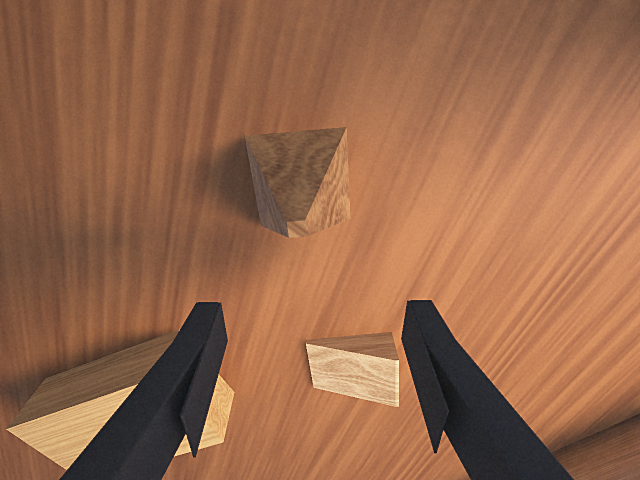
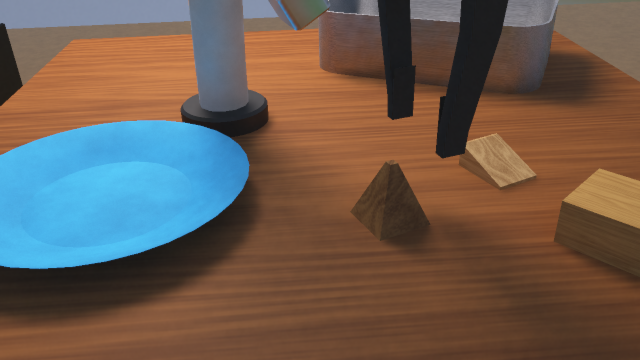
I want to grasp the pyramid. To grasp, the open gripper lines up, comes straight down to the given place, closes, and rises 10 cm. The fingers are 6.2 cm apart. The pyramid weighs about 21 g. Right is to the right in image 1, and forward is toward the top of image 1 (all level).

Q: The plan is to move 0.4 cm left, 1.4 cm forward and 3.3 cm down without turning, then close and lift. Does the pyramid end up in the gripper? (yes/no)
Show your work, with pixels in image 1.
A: Open fingertips: (228, 238) and (381, 237)
Their height above the table: 3.0 cm
Way in: clear.
The fingers overlap it by 1.4 cm from their tips.
Width at the pads: 2.0 cm
Once gripped, the pads press on it about 25° from head-on.
Weight: about 21 g
Center of mass: (299, 191), 0.8 cm horizontally from the middle of where it's gripped
The pads can hold that.
Answer: yes
